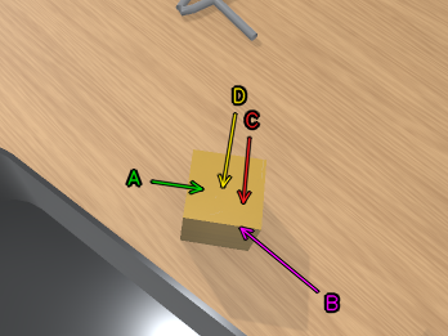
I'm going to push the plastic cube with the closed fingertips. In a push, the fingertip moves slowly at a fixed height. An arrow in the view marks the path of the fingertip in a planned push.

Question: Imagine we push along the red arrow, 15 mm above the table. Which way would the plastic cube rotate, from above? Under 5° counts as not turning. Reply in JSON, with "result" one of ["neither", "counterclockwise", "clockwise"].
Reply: {"result": "clockwise"}
